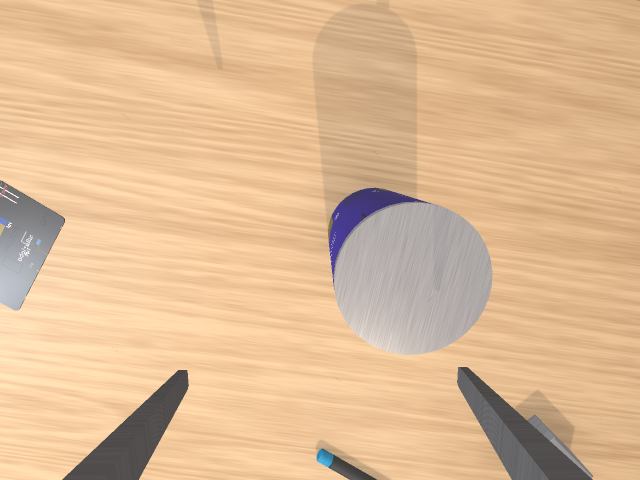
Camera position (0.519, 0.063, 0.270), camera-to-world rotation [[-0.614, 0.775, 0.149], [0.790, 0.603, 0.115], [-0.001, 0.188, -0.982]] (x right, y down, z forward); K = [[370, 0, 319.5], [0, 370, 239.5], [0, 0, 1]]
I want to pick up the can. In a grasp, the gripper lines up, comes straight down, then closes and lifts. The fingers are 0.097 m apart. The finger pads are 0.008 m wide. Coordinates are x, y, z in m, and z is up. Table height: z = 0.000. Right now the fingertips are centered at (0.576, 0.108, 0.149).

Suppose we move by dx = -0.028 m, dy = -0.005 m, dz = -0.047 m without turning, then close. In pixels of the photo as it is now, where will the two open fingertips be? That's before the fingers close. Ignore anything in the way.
(247, 274) and (452, 271)

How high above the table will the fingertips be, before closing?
0.101 m

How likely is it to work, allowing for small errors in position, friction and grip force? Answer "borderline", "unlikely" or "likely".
unlikely

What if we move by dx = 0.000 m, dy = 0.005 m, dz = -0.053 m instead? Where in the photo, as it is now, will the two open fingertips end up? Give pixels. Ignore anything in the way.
(233, 324) and (426, 322)

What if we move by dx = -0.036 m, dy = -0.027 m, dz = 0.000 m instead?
(182, 255) and (469, 252)

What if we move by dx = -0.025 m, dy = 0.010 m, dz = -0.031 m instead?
(265, 309) and (488, 307)

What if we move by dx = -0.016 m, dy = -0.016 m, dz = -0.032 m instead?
(203, 289) and (426, 287)

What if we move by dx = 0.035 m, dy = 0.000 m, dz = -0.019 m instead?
(158, 411) and (386, 409)

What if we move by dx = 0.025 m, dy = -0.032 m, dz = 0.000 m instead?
(75, 376) and (344, 373)
